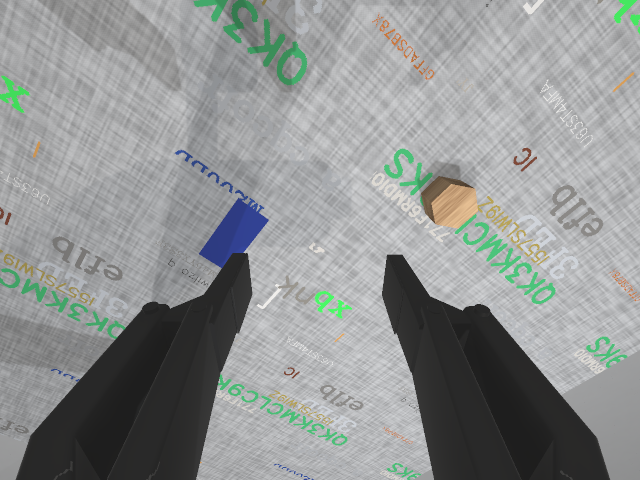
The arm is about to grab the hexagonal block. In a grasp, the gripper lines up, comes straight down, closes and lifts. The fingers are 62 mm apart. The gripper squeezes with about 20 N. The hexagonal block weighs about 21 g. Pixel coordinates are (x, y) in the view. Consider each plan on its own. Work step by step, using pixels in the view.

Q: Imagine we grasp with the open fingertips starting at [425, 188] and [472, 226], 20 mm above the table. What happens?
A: Way in: clear.
The fingers overlap it by 9 mm from their tips.
Width at the pads: 38 mm
Once gripped, the pads press on it head-on.
Weight: about 21 g
Center of mass: [448, 201], 4 mm horizontally from the middle of where it's gripped
The pads can hold that.
Answer: It's held firmly, and lifts cleanly.

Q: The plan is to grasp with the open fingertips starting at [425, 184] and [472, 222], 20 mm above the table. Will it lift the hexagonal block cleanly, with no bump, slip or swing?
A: Way in: clear.
The fingers overlap it by 9 mm from their tips.
Width at the pads: 38 mm
Once gripped, the pads press on it head-on.
Weight: about 21 g
Center of mass: [448, 201], 1 mm horizontally from the middle of where it's gripped
The pads can hold that.
Answer: Yes

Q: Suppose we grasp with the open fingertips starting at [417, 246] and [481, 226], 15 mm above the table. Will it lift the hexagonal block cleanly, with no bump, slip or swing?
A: Way in: clear.
Between the pads: nothing. They close 3 mm to the side of it.
Answer: No

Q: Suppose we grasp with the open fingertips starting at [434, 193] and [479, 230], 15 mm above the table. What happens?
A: Way in: a finger hits the hexagonal block at [431, 205].
Answer: A finger hits the hexagonal block on the way in.

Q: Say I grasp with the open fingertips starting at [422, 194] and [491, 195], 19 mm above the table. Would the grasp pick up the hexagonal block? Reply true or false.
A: Way in: clear.
The fingers overlap it by 10 mm from their tips.
Width at the pads: 42 mm
Once gripped, the pads press on it about 10° from head-on.
Weight: about 21 g
Center of mass: [448, 201], 8 mm horizontally from the middle of where it's gripped
The pads can hold that.
Answer: true

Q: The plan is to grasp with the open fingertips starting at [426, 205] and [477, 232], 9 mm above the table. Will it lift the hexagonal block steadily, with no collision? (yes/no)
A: Way in: a finger hits the hexagonal block at [433, 212].
Answer: no
